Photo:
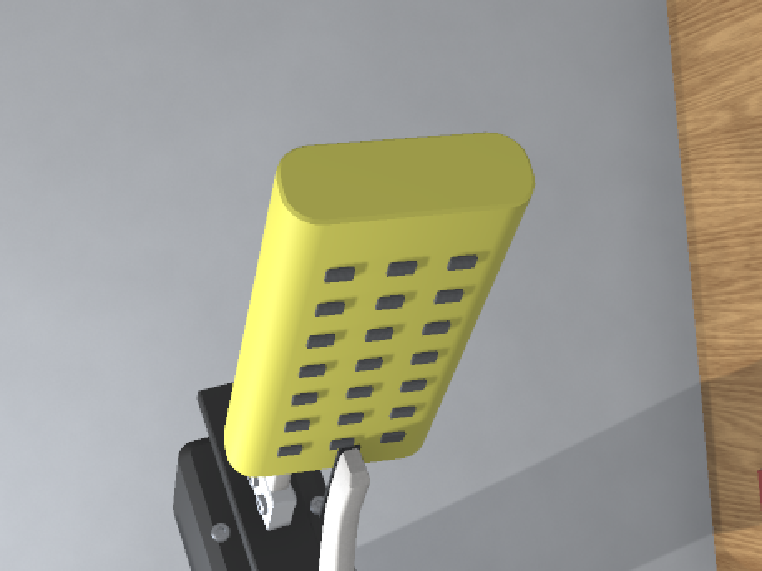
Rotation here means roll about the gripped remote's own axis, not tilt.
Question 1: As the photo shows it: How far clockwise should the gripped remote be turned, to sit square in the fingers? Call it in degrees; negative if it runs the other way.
-7
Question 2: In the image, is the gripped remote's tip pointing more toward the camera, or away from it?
Toward
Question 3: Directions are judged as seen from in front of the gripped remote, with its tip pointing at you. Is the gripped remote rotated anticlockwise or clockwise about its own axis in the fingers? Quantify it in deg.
7° clockwise
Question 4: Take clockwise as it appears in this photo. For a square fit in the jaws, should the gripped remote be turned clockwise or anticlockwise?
Anticlockwise
